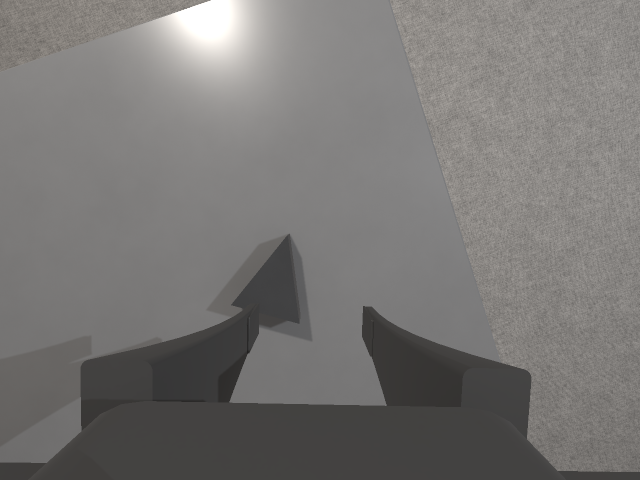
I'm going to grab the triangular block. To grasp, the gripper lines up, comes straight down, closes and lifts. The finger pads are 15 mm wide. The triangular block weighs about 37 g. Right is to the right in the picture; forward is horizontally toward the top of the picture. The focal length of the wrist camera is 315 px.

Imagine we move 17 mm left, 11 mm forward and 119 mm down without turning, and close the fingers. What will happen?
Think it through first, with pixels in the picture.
Open fingertips: (263, 261) and (320, 263)
Their height above the table: 5 mm
Way in: a finger hits the triangular block at (258, 273).
Answer: A finger hits the triangular block on the way in.
